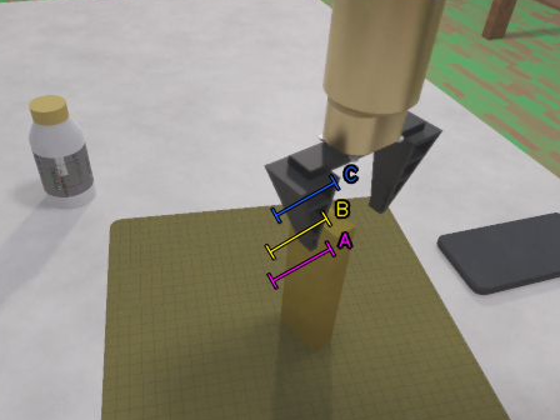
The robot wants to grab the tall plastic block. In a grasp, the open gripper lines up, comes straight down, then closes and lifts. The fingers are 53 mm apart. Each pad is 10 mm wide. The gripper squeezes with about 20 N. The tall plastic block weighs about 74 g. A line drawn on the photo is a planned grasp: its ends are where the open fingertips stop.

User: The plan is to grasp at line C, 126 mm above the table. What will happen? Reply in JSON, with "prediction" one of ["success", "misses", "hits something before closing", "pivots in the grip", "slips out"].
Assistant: {"prediction": "misses"}
